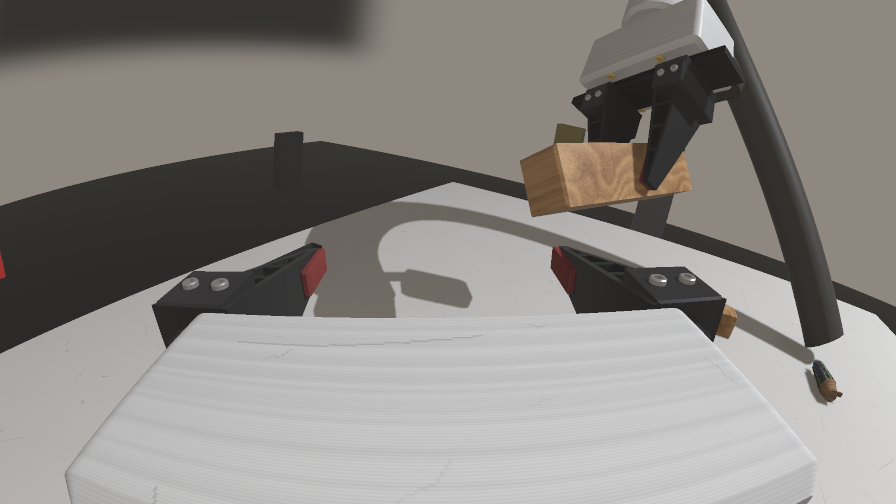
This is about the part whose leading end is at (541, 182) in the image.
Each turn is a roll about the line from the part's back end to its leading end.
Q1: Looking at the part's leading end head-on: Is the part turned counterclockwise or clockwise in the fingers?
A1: counterclockwise
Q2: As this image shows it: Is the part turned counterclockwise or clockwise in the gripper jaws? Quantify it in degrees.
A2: counterclockwise, 7°
